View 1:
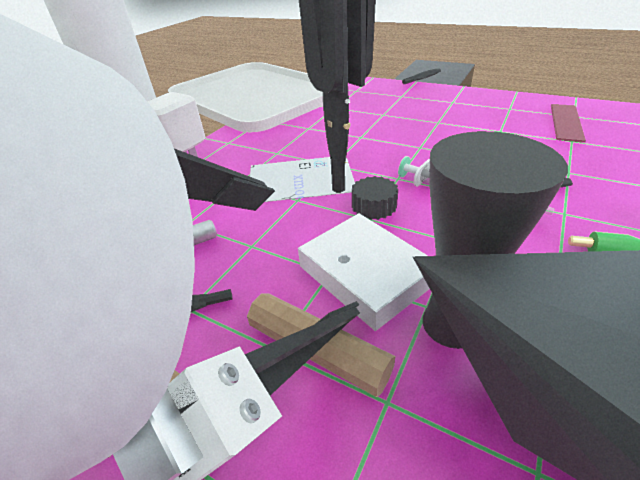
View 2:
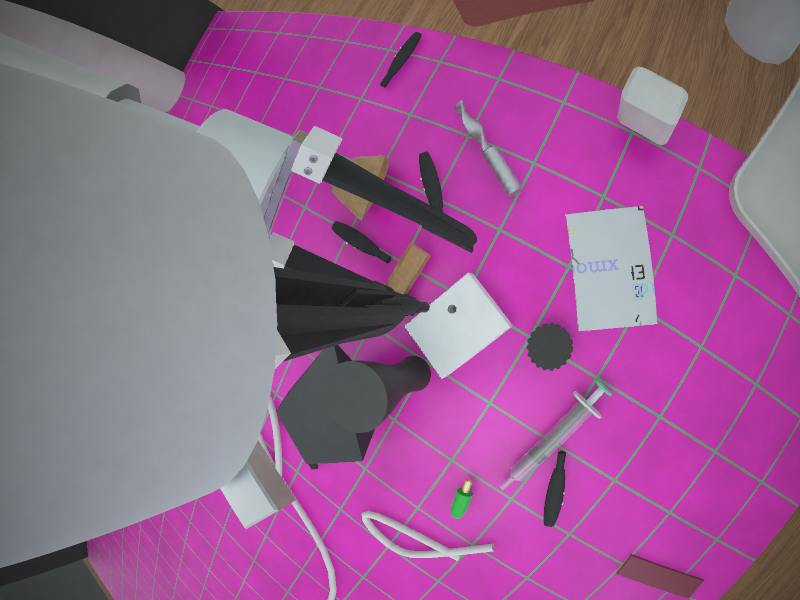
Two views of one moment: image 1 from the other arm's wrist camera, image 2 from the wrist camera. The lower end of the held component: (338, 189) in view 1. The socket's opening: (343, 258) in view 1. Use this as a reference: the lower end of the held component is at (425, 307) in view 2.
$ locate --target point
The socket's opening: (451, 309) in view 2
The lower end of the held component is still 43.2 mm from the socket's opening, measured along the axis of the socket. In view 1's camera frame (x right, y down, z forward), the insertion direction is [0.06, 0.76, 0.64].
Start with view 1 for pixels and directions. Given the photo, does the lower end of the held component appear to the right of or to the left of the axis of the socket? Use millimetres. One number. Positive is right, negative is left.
-1.3
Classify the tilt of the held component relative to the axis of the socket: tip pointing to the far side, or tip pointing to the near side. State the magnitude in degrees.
0 deg
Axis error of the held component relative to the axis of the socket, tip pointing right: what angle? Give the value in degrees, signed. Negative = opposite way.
0
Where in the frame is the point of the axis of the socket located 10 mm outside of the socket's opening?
(343, 244)
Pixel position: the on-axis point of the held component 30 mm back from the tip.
(336, 121)
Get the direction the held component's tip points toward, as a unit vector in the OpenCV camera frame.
[0.06, 0.76, 0.64]
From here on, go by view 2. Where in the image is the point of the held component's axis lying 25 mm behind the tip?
(407, 307)
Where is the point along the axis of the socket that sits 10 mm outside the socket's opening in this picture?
(447, 309)
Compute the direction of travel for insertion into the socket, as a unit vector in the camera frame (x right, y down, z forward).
[0.40, 0.02, 0.92]
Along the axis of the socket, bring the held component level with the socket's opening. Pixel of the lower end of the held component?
(448, 306)
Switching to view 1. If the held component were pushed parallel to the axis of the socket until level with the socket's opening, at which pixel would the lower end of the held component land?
(341, 262)
